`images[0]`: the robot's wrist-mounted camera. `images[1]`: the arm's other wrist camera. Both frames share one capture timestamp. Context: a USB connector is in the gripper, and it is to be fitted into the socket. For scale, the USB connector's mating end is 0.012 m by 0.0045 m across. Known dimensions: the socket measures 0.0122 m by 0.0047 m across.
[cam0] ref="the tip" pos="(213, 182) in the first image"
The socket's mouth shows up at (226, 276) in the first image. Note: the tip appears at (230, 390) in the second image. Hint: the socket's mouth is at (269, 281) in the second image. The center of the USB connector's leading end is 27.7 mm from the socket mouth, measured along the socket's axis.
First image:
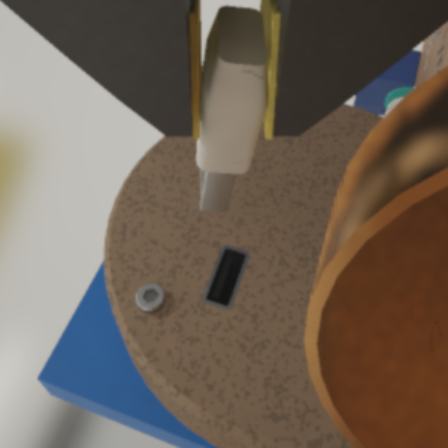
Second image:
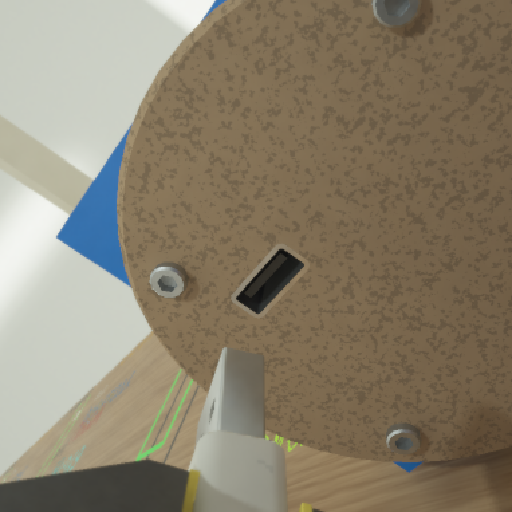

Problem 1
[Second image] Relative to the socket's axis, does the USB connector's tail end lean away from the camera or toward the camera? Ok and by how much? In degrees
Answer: Away, 1°
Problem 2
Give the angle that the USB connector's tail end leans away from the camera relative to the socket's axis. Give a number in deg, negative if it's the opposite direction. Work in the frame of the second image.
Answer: +1
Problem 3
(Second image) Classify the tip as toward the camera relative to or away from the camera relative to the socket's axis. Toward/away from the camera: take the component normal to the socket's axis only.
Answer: Toward
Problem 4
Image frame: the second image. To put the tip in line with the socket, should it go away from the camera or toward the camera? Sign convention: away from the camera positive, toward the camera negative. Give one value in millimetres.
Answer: +3.3
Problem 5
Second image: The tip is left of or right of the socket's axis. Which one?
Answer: Left
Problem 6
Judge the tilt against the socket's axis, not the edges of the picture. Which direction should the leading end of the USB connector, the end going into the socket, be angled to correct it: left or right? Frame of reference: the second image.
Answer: right
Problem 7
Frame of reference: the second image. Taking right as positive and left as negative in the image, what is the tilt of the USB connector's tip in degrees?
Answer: -8°
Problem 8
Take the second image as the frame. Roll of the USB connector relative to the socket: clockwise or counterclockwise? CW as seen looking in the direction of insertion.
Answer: Counterclockwise
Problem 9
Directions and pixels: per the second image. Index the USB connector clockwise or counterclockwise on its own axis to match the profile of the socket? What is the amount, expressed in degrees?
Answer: Clockwise, 20°
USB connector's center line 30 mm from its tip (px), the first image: (240, 38)
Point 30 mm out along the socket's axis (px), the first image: (227, 188)
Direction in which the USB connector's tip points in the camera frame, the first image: [-0.13, 0.66, 0.74]
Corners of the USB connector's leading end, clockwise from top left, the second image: (223, 345), (265, 354), (235, 431), (197, 424)
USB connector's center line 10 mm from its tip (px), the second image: (225, 470)
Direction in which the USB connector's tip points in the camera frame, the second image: [-0.02, -0.44, 0.90]
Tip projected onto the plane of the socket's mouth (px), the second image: (261, 261)
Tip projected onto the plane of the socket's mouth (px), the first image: (215, 262)
